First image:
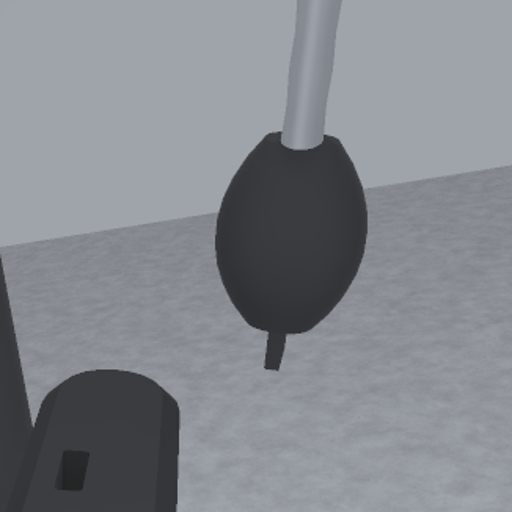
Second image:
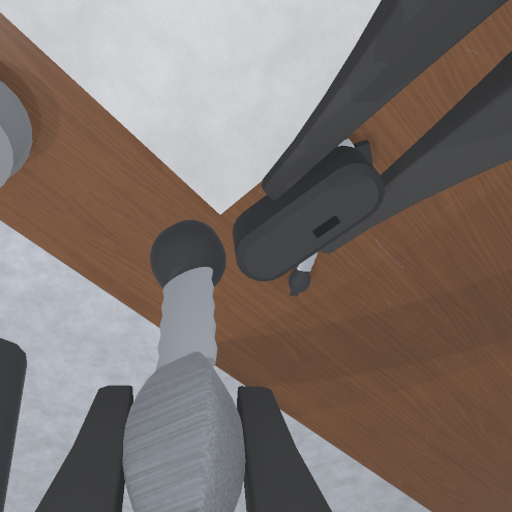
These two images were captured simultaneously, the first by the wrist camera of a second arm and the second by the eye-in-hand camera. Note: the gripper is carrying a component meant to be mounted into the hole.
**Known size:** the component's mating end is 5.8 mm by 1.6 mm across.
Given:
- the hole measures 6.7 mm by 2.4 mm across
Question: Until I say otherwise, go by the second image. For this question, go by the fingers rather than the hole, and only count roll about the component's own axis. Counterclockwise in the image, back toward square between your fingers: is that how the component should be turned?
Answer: No
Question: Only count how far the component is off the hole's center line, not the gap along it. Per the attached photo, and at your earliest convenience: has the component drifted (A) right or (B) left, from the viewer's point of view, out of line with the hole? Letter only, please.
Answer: B
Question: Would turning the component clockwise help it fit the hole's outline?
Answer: No.
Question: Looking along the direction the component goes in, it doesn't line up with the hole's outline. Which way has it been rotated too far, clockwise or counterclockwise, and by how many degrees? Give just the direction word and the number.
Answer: clockwise 11
